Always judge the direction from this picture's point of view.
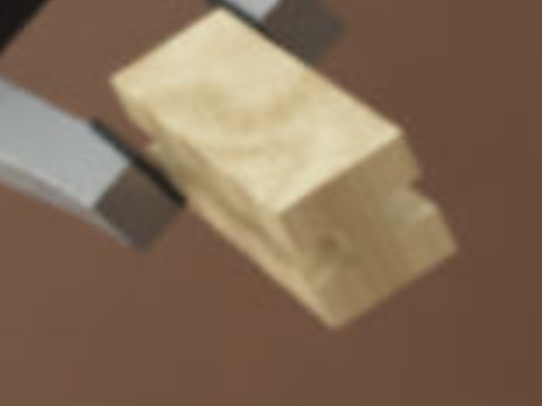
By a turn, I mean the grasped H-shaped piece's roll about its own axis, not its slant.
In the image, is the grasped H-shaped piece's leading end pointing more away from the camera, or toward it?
toward

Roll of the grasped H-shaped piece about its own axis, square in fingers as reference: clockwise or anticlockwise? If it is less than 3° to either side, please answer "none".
clockwise
